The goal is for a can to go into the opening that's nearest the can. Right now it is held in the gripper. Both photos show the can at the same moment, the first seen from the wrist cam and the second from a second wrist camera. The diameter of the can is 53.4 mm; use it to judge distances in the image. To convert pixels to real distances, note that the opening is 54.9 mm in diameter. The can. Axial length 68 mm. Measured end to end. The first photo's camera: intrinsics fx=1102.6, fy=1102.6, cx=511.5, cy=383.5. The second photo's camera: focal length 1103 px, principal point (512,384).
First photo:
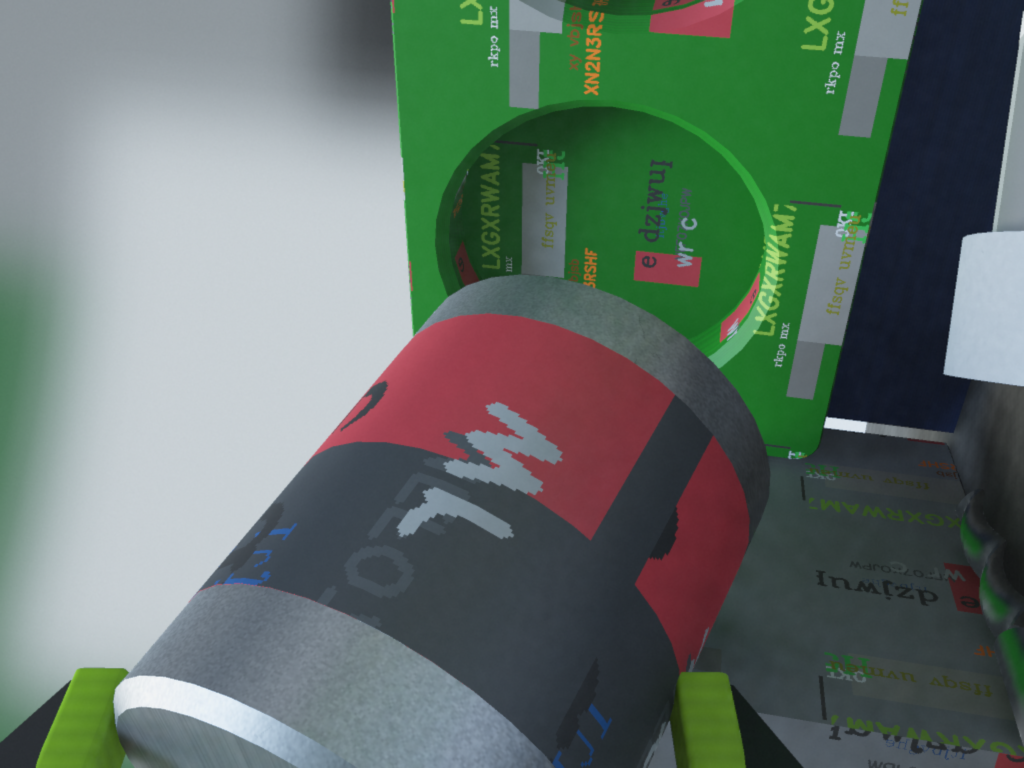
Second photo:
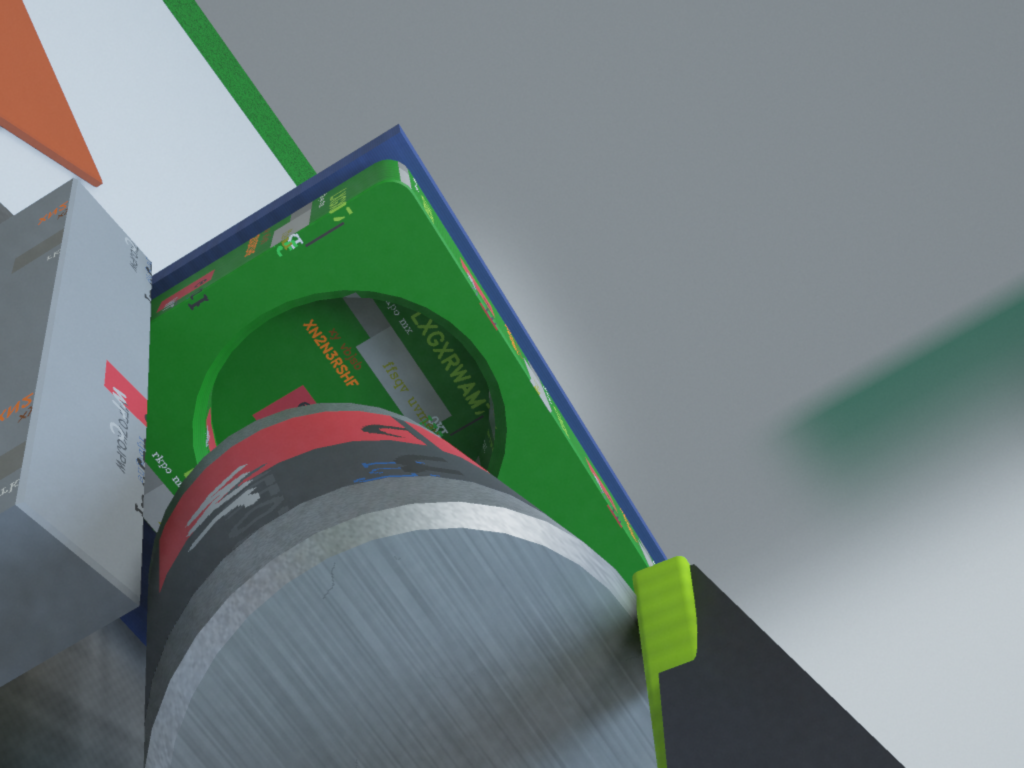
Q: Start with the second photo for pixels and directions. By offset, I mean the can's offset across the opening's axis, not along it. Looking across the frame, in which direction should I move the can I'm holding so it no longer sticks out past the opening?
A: To the right.
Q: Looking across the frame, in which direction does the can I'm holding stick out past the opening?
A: To the left.
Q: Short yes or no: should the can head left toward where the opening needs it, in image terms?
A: No
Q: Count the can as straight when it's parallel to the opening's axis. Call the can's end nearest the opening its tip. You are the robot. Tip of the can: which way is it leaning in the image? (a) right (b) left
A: b
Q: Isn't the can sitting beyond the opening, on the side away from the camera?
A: Yes
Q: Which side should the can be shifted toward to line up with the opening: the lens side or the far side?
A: the lens side
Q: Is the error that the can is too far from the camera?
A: Yes
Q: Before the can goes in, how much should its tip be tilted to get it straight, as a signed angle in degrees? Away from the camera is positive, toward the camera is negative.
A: -15.6°
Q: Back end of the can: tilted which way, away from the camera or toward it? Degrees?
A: Toward the camera, 15.6°
